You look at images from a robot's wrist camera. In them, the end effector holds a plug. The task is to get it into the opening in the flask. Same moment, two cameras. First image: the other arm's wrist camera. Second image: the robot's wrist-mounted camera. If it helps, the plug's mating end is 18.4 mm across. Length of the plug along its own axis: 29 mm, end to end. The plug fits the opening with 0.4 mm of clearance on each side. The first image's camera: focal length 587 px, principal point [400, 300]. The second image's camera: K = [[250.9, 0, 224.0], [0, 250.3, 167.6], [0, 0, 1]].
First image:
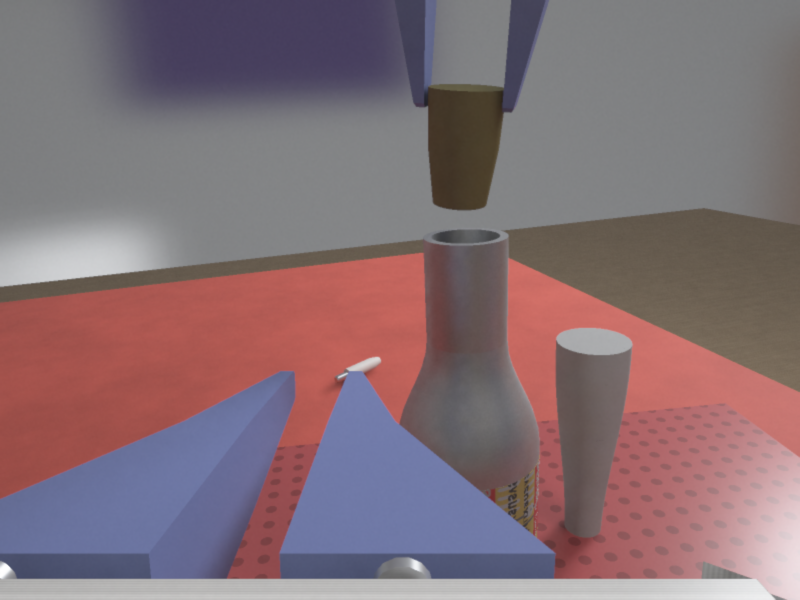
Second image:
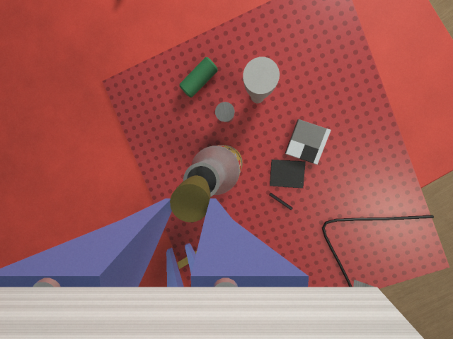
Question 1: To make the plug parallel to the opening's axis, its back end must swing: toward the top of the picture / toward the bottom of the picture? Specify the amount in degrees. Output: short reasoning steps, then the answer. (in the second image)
Tip at [196, 187]
20 mm back along its center line: [192, 197]
If it were straight, that would be at [188, 193]
The difference has a component of 3.7 px toward the bottom of the picture
At about 1.88 px/mm, that's 3.7 / 1.88 = 2.0 mm
Its back end leans asin(2.0 / 20) = 6° that way, so its tip points toward the top of the picture
So: up, 6°

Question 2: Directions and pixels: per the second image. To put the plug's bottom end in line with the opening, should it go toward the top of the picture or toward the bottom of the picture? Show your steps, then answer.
Tip at [196, 187], opening at [201, 180]
Gap along the axis ≈ 9.6 mm
Pushed straight in, it lands at [199, 184]
Its miss has a component of 3.8 px toward the bottom of the picture
Scale that way ≈ 1.54 px/mm
Offset = 3.8 / 1.54 = 2.5 mm
So: up

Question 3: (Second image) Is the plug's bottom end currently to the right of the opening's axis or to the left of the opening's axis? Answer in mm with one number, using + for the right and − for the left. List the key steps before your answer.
Tip at [196, 187], opening at [201, 180]
Gap along the axis ≈ 9.6 mm
Pushed straight in, it lands at [199, 184]
Its miss has a component of 1.7 px to the left
Scale that way ≈ 1.54 px/mm
Offset = 1.7 / 1.54 = 1.1 mm
So: -1.1

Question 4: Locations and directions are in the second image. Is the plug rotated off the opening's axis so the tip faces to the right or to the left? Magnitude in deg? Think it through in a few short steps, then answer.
Tip at [196, 187]
20 mm back along its center line: [192, 197]
If it were straight, that would be at [188, 193]
The difference has a component of 3.7 px to the right
At about 1.88 px/mm, that's 3.7 / 1.88 = 2.0 mm
Its back end leans asin(2.0 / 20) = 6° that way, so its tip points to the left
So: left, 6°
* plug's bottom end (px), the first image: [459, 202]
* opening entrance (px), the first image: [465, 236]
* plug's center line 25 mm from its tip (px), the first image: [466, 106]
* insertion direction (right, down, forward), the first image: [0.05, 0.95, 0.31]
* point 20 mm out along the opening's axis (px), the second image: [194, 186]
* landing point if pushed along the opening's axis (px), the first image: [459, 237]
